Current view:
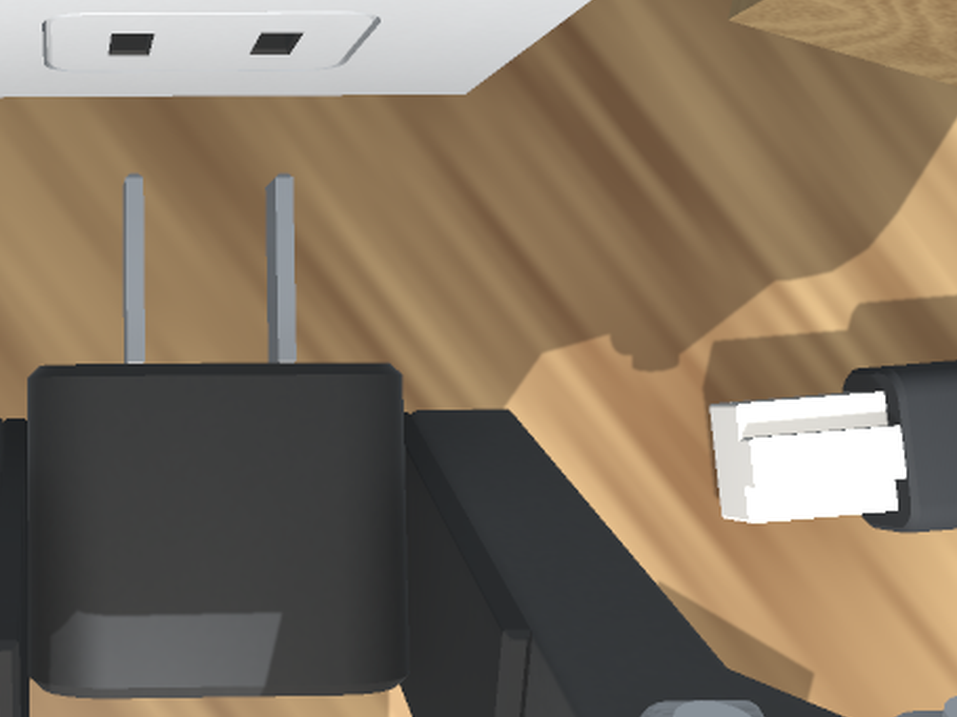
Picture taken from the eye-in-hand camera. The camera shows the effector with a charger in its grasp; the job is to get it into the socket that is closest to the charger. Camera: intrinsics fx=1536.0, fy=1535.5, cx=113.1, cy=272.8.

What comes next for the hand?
It's lined up and straight, so slide it straight in.
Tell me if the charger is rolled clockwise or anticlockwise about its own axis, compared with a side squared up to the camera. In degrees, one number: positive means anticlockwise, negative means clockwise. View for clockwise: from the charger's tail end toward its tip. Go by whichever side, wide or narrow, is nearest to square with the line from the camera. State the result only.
-5.6
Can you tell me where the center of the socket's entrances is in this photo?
(203, 44)
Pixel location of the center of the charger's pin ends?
(205, 178)
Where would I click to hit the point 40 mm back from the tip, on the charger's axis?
(211, 647)
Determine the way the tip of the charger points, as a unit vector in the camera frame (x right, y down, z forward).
[-0.01, -1.00, 0.08]
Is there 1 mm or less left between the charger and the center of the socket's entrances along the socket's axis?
no
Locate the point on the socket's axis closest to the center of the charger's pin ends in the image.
(205, 178)
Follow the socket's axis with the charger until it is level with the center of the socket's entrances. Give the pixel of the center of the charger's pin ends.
(203, 44)
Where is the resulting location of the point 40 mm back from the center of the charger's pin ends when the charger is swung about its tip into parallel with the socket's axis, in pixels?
(214, 647)
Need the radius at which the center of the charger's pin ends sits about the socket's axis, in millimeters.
0.2 mm
